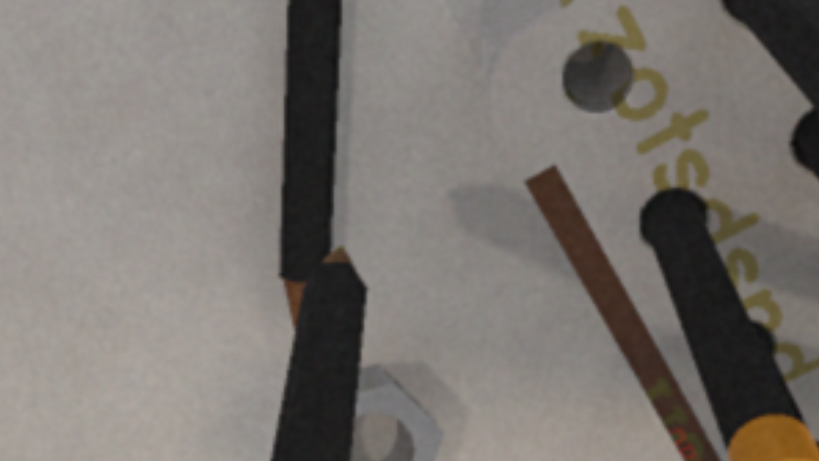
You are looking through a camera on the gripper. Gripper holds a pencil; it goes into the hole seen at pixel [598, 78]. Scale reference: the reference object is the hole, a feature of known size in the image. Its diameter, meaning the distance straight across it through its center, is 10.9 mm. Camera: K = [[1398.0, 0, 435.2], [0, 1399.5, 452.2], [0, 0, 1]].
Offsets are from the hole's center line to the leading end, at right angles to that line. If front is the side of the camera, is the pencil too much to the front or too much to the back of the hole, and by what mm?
Too much to the back, 24.0 mm.
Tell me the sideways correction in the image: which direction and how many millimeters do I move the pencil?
Right, 41.7 mm
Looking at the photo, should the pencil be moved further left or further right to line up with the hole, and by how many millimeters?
Further right, 41.7 mm
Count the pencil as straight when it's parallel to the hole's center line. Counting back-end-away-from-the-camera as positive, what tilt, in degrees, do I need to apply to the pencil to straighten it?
-2 degrees
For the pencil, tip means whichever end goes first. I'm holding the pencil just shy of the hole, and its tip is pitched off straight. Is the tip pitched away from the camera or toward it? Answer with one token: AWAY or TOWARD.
TOWARD
